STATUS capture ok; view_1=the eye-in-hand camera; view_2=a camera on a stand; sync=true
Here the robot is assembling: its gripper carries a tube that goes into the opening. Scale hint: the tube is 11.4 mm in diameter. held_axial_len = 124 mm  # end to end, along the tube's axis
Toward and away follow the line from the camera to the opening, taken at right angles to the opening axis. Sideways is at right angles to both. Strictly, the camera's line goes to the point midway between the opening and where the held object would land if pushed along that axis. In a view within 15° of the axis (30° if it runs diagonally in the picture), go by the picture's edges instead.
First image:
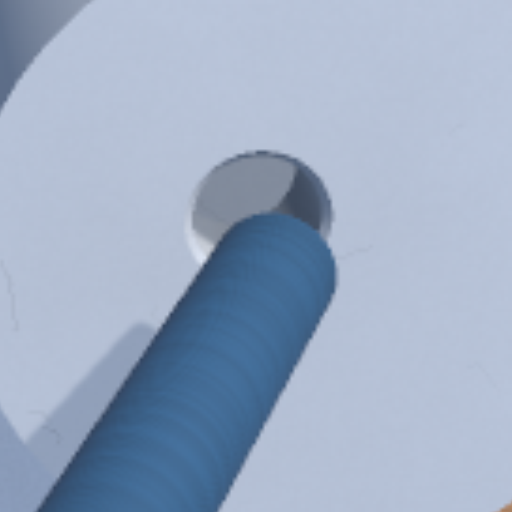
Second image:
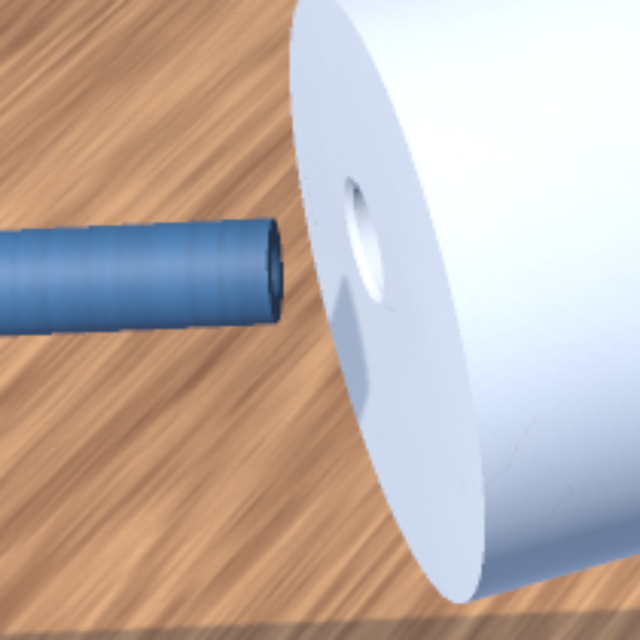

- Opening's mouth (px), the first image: (258, 220)
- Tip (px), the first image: (274, 271)
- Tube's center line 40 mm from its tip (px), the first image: (163, 455)
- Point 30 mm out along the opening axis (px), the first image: (317, 351)
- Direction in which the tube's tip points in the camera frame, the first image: [0.38, -0.31, 0.87]
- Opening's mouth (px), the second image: (363, 240)
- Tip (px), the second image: (275, 270)
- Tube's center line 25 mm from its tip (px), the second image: (45, 281)
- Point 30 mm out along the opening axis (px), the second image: (94, 309)
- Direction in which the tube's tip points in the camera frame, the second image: [1.00, -0.05, -0.03]
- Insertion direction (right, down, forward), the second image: [0.93, -0.21, 0.31]
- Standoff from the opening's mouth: 10.1 mm
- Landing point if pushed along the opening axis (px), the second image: (364, 248)
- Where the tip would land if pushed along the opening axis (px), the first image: (256, 230)
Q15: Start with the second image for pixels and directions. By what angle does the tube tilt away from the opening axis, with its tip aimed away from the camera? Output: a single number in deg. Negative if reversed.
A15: -19
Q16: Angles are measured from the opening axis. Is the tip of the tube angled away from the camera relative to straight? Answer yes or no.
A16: no
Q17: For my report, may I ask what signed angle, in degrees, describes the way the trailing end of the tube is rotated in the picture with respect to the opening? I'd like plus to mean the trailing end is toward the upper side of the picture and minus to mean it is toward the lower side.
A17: +12°
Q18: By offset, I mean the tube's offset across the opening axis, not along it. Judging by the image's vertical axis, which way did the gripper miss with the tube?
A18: Down
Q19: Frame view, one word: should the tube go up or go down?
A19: up
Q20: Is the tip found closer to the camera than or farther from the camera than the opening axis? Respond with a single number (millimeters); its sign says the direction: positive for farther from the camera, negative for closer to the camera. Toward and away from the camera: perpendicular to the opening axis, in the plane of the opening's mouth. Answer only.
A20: 0.6
